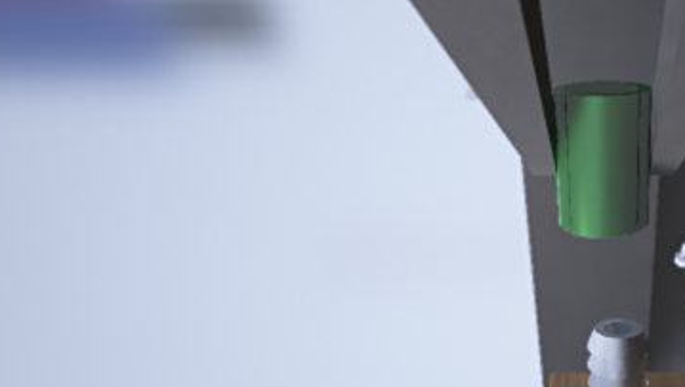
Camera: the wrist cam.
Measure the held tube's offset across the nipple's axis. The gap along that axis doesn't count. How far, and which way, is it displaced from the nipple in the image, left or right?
4 mm left
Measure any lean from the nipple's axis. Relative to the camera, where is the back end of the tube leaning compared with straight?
Toward the camera
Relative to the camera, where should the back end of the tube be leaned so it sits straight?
Away from the camera
